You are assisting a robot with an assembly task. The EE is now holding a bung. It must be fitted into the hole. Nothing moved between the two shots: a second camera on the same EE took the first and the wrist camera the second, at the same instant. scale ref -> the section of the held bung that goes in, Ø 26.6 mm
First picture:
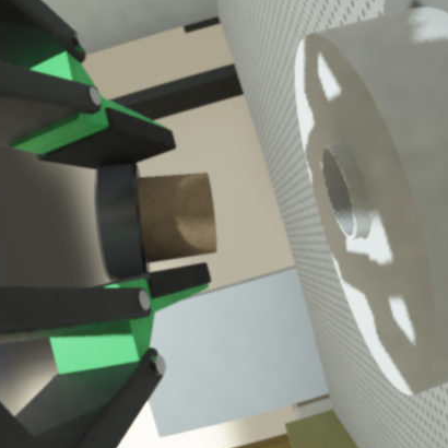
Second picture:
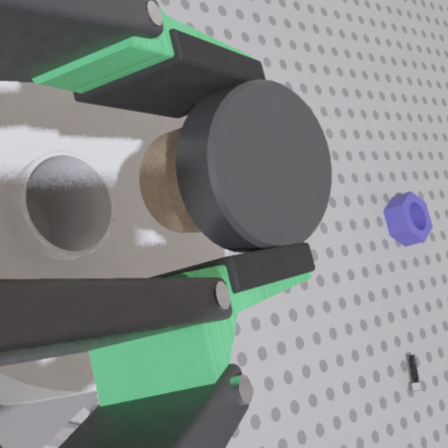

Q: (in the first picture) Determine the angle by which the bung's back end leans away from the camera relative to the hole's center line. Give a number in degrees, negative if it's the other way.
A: -4.2

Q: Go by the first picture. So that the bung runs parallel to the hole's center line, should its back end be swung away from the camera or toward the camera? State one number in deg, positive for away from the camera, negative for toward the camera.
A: 4.2

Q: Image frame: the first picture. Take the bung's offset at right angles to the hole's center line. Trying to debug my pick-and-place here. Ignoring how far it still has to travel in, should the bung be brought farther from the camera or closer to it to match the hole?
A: Closer

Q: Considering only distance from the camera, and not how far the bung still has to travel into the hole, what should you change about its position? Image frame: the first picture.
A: Move it closer to the camera

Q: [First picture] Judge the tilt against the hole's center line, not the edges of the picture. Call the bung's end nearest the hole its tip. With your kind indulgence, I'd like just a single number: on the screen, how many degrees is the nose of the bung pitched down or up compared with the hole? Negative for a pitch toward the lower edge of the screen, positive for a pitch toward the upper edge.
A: -9.4°

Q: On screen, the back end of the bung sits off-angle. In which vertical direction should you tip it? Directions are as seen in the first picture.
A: Down
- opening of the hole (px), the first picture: (337, 193)
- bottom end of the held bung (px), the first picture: (211, 212)
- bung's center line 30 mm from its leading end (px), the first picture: (115, 223)
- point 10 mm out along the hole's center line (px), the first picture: (307, 202)
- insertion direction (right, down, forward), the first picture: [0.96, -0.28, -0.07]
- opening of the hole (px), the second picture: (70, 202)
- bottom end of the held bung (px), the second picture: (181, 181)
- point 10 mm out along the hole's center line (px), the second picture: (91, 192)
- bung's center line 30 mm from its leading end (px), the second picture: (264, 165)
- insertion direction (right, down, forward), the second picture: [-0.70, 0.32, 0.64]
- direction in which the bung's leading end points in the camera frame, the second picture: [-0.67, 0.16, 0.72]
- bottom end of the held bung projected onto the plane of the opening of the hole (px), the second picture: (92, 220)
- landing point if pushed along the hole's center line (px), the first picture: (328, 178)

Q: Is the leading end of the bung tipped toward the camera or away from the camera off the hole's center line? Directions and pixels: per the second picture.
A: away

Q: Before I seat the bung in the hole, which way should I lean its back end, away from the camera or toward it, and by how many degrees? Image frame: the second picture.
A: Away from the camera, by 7.1 degrees.

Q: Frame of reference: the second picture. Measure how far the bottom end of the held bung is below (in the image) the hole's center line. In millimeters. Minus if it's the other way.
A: 7.0
